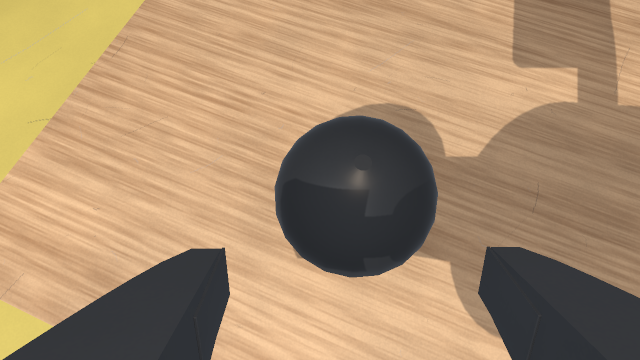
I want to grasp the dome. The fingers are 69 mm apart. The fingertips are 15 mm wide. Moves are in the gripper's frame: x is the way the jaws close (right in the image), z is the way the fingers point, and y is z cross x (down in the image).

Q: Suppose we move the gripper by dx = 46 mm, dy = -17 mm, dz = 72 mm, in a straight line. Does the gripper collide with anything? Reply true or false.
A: true

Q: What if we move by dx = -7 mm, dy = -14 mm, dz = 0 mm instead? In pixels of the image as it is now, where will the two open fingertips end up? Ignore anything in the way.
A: (193, 224) and (461, 223)

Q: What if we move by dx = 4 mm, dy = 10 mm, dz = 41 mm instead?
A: (263, 229) and (445, 228)

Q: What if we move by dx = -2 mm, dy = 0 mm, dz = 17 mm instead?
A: (233, 239) and (455, 238)

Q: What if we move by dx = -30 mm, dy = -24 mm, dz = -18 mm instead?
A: (51, 226) and (388, 225)
